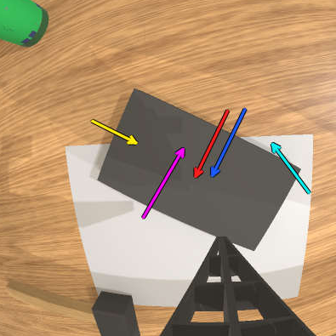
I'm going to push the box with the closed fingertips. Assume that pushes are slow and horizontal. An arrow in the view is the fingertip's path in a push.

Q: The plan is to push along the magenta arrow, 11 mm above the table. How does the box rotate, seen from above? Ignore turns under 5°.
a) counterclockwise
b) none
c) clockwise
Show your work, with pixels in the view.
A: The push goes from (143, 217) to (183, 149).
In the view, it goes mostly up.
The center of mass is at (197, 173).
The push's line passes left of the center of mass.
Pushing up, left of the center of mass, turns it clockwise.
Answer: c
